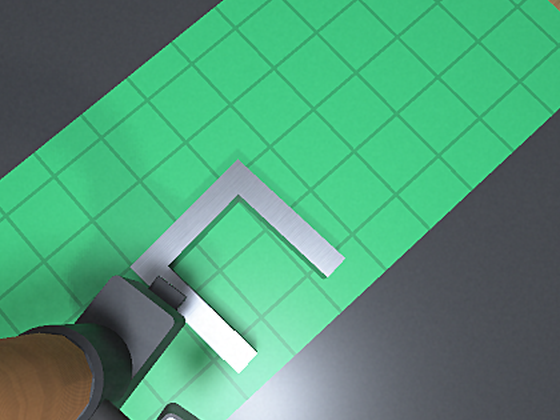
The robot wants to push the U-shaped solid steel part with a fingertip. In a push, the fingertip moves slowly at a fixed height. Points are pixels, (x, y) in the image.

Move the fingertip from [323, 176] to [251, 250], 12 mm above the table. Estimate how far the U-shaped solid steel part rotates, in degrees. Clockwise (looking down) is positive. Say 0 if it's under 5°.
7
